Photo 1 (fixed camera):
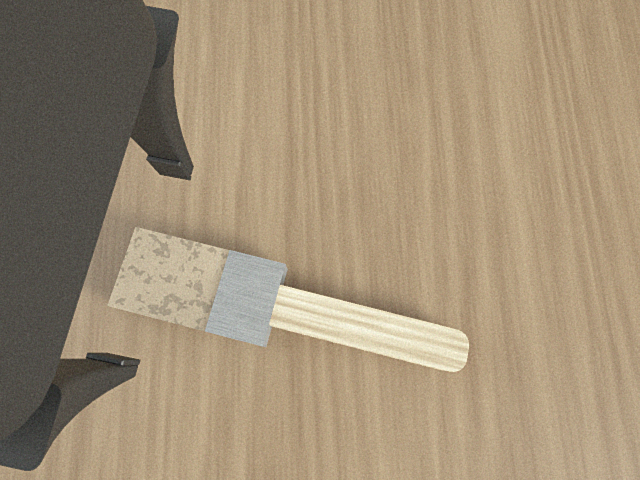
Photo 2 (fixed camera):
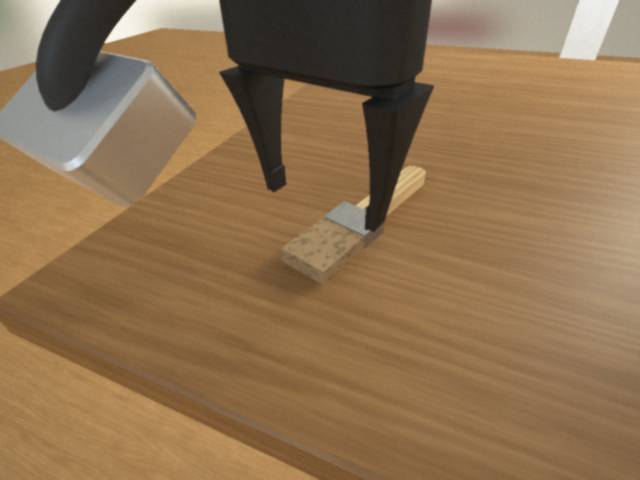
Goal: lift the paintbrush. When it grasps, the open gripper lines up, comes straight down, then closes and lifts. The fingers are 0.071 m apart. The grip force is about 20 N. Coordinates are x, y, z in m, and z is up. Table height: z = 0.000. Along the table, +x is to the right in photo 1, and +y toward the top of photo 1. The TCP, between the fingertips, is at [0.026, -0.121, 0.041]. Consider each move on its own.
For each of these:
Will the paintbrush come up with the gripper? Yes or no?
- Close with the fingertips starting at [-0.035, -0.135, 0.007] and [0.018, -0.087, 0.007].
No
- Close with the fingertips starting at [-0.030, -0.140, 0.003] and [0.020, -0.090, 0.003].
No
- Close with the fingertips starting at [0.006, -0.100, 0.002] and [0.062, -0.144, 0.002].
No
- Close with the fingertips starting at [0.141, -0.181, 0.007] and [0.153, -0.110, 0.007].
Yes
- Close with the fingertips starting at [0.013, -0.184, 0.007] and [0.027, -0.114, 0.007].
No
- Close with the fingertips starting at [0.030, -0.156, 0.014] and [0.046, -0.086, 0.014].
No
